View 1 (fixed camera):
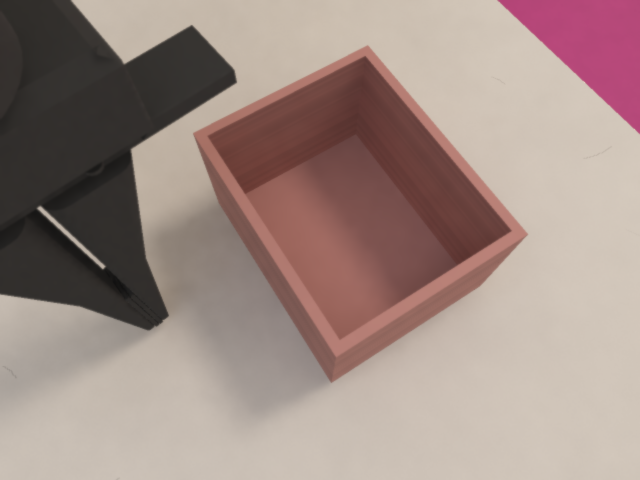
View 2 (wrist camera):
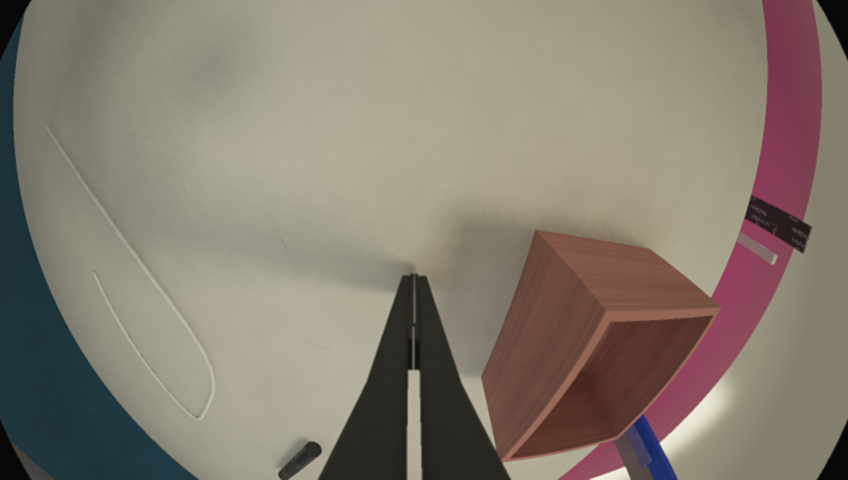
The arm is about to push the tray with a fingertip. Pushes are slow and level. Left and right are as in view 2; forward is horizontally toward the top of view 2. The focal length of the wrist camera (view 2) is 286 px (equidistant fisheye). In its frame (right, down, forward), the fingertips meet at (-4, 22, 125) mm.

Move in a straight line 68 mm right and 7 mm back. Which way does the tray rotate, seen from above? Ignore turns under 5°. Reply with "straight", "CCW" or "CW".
CW
